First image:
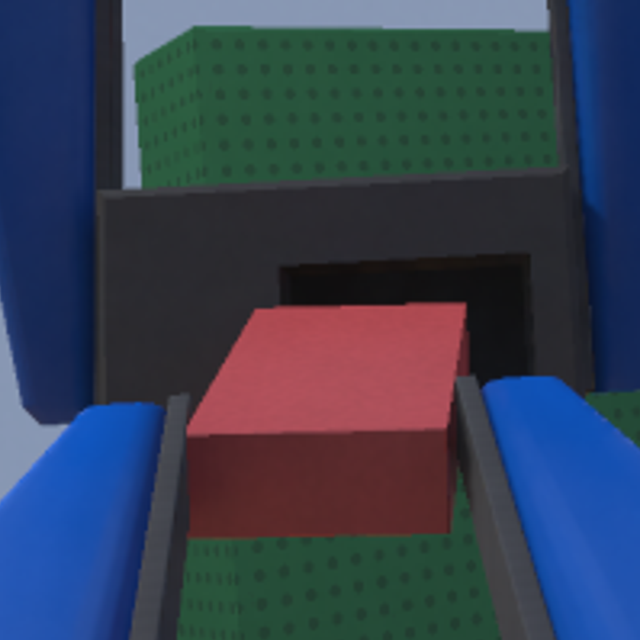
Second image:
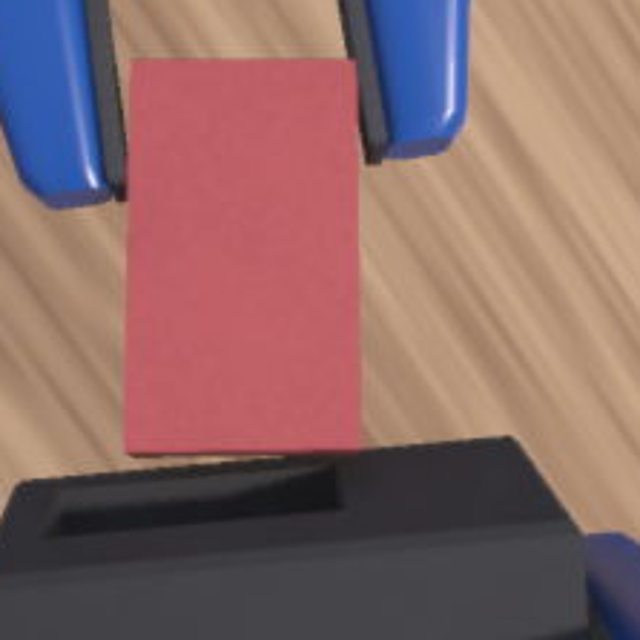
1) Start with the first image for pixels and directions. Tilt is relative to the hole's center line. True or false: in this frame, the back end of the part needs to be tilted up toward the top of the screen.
True

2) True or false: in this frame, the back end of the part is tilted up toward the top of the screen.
False

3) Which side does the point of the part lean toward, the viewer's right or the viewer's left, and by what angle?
The viewer's right, 3°

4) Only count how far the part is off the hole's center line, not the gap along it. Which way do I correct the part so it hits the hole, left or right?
right

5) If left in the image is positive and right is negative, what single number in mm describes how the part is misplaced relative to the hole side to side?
+3.6 mm

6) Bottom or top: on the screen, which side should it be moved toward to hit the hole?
top
